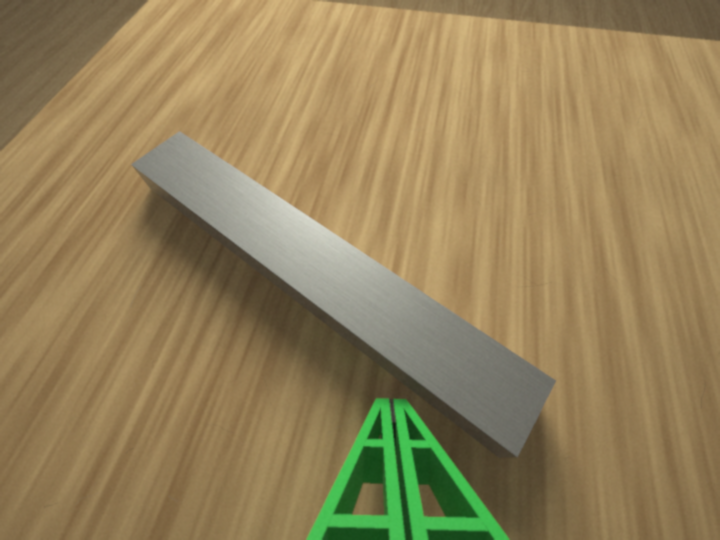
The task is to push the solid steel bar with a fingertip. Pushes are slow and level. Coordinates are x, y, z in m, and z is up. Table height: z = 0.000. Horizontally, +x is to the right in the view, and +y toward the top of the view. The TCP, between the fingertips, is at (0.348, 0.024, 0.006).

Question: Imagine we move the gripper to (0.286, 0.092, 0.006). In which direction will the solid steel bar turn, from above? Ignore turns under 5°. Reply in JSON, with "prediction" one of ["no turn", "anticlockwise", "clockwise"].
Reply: {"prediction": "no turn"}
